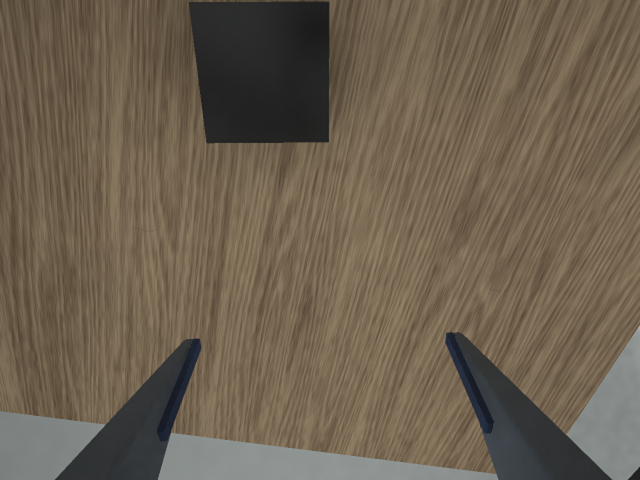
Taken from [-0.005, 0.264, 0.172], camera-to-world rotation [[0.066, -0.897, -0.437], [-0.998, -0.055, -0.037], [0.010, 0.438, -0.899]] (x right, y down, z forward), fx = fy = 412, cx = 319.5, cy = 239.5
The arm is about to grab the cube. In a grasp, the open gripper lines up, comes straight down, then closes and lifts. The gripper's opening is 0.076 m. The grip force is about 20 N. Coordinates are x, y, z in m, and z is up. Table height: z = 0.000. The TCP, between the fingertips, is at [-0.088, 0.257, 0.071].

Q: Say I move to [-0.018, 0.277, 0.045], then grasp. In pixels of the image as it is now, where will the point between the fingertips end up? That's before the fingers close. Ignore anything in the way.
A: [268, 85]

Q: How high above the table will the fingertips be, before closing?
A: 0.045 m

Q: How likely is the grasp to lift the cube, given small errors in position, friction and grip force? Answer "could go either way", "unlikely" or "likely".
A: unlikely

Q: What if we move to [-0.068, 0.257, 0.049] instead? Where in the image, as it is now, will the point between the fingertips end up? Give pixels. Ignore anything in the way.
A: [326, 250]

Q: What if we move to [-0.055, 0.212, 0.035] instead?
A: [453, 207]

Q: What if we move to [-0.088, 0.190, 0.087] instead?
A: [559, 386]

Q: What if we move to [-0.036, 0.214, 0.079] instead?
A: [517, 200]
